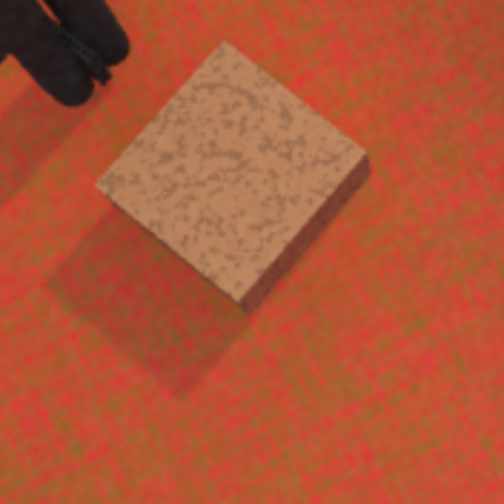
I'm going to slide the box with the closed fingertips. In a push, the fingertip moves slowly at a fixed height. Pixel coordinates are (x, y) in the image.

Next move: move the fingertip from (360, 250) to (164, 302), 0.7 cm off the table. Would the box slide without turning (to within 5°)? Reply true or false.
false
